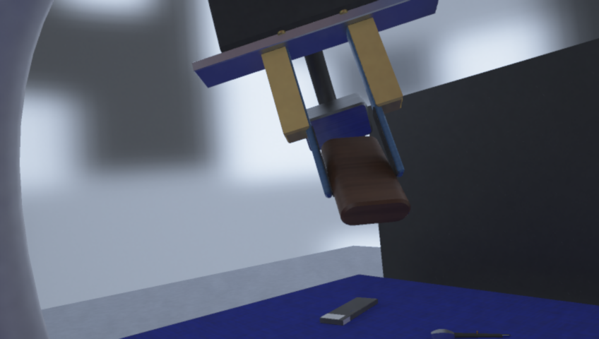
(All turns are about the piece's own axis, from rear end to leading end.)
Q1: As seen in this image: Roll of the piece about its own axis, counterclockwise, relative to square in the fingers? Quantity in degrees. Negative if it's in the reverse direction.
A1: -15.4
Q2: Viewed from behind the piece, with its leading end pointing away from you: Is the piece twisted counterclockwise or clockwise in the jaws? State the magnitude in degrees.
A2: counterclockwise, 15.4°
